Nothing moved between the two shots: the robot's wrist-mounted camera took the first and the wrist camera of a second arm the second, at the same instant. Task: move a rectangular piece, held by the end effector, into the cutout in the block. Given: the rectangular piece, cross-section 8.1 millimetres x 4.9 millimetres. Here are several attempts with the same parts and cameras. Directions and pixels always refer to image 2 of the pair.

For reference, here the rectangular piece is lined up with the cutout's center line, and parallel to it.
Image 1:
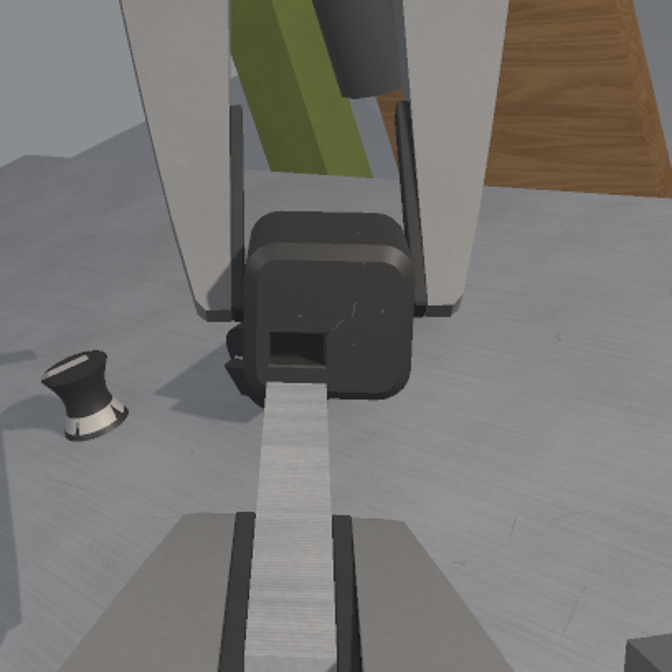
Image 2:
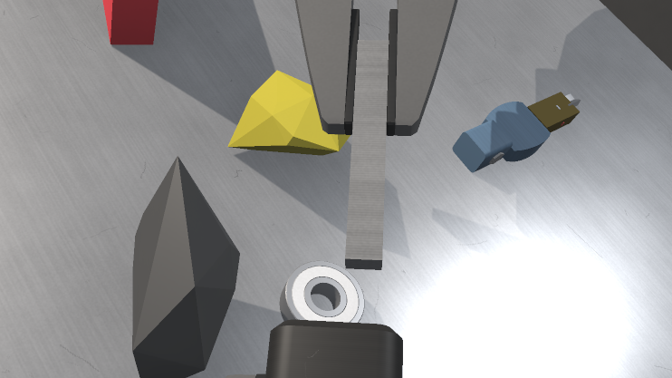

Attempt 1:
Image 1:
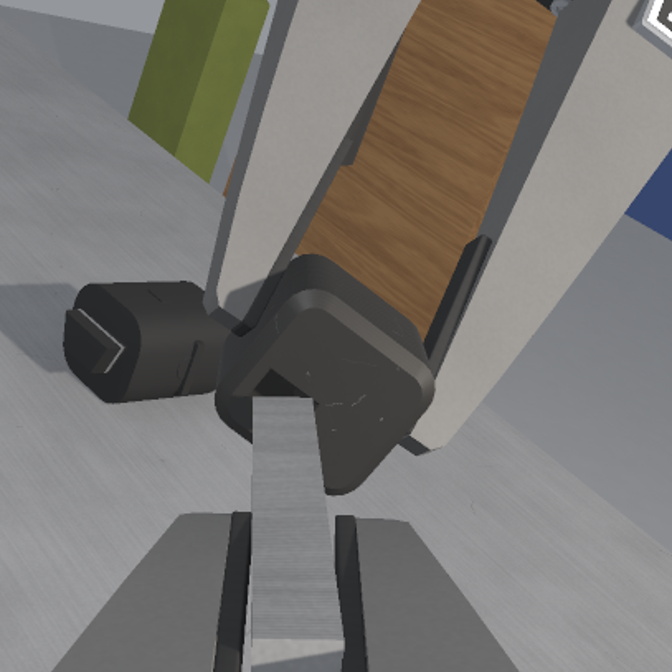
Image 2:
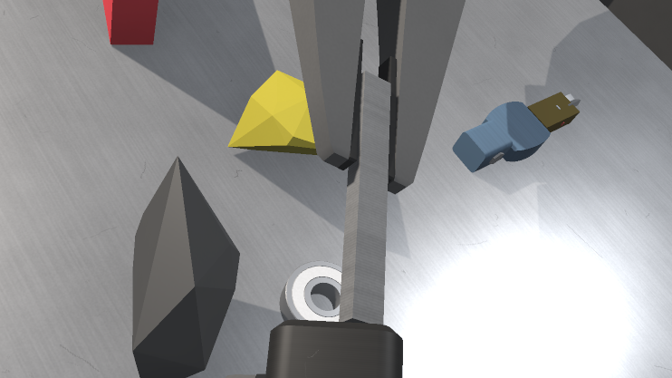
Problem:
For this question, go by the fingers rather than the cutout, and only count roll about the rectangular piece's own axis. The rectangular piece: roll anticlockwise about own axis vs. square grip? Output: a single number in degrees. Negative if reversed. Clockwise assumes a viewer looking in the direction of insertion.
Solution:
0

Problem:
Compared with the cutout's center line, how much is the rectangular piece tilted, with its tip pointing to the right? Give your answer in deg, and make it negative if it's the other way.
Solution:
0

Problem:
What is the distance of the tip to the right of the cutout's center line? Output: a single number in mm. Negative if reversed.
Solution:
0

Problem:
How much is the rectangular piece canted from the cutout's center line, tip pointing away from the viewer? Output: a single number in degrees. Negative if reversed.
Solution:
2

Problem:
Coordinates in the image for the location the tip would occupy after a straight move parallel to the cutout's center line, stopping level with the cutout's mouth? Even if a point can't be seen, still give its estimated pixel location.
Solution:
[360, 348]

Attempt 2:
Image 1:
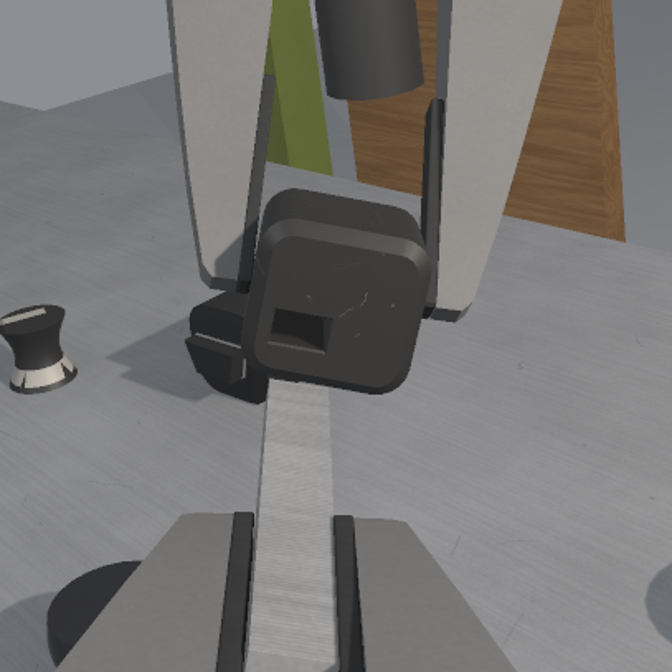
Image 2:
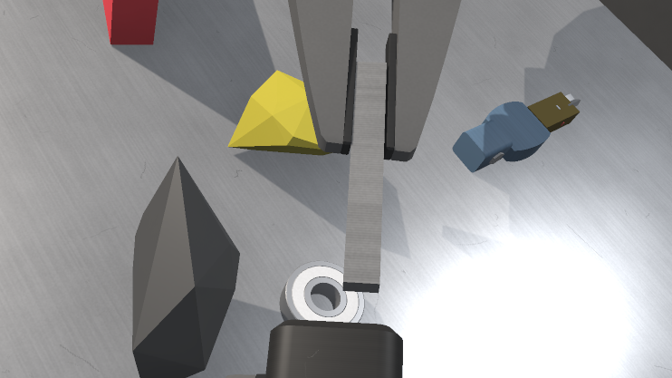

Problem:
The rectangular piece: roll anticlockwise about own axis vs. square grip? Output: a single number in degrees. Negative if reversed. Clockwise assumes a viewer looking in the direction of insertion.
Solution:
-8

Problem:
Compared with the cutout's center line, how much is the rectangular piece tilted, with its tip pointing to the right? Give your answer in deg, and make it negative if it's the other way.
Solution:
0

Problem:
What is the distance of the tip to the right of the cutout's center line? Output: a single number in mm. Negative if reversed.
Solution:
0

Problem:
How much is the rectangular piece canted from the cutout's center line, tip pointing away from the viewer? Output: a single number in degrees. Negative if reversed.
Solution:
0

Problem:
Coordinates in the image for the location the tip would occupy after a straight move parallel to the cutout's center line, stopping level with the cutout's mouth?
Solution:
[357, 355]

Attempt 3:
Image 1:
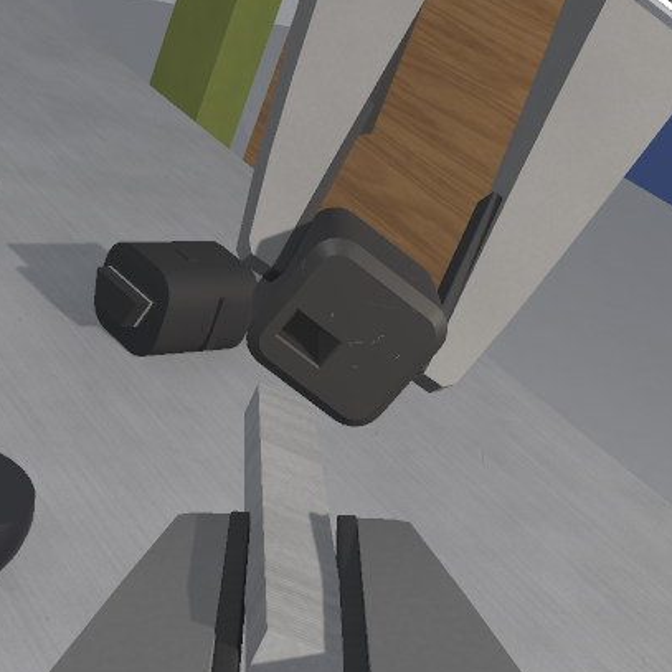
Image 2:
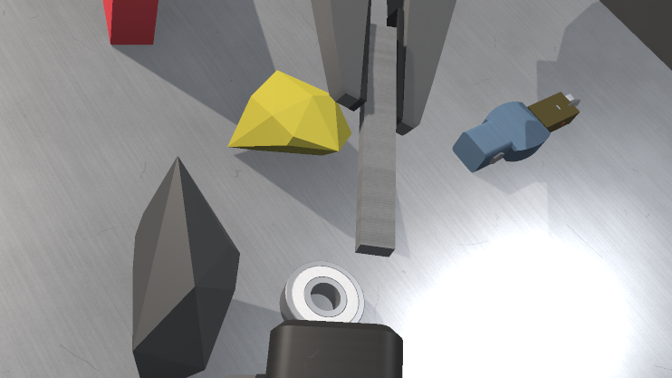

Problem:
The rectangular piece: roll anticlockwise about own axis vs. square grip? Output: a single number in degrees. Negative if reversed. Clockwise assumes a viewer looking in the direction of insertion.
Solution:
-23

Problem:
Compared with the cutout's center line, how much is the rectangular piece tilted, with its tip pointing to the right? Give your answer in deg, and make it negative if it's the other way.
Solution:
1

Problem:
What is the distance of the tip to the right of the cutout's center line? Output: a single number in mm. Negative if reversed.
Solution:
2

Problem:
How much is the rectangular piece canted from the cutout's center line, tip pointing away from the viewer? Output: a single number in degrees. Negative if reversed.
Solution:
3

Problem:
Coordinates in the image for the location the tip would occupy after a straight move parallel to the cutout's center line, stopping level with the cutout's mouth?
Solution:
[371, 354]

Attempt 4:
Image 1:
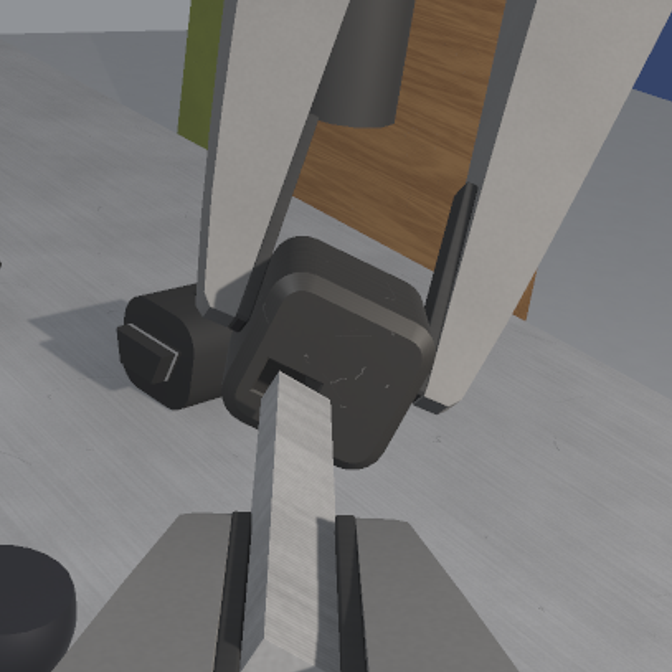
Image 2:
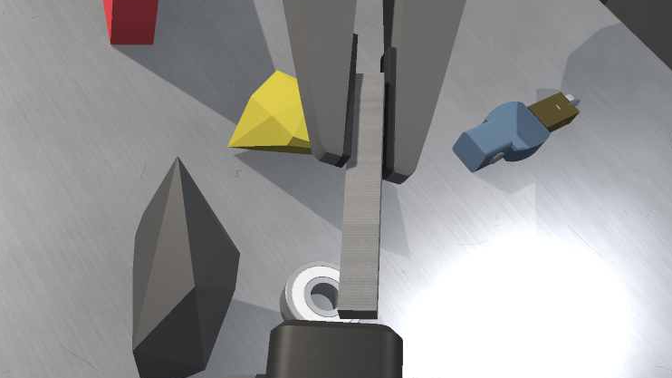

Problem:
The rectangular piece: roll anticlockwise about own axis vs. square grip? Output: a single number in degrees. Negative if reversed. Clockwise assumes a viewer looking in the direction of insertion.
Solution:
-30

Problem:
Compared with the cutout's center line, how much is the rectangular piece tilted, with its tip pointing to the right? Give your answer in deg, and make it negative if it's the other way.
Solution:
0

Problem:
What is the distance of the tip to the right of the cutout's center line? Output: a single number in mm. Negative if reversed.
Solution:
-1

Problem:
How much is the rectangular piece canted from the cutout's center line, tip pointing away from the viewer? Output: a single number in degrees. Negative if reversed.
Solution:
0

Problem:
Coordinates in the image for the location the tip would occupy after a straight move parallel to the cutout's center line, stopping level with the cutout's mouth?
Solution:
[356, 345]

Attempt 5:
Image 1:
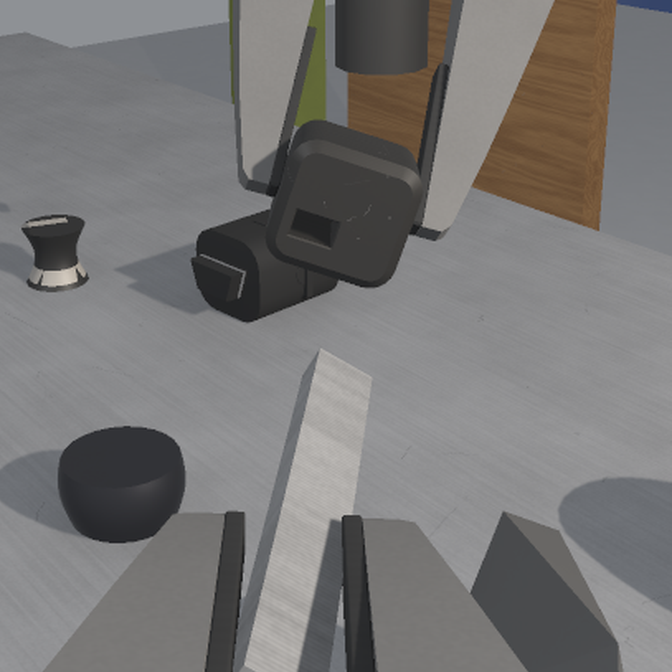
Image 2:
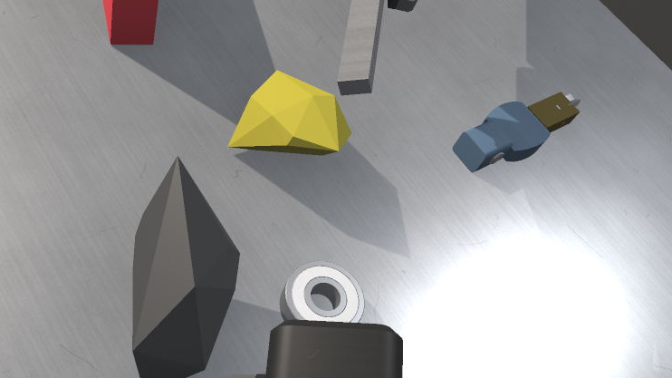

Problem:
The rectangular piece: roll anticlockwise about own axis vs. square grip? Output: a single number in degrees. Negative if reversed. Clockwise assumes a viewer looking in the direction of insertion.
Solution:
-28

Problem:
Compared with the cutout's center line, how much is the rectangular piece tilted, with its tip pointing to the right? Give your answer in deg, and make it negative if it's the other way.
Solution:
-4

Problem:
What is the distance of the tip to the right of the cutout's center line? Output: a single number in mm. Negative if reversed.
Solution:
-4

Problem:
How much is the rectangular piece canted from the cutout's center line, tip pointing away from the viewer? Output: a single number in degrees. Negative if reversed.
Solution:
-6

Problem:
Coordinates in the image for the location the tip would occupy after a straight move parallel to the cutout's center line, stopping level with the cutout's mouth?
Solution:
[339, 346]
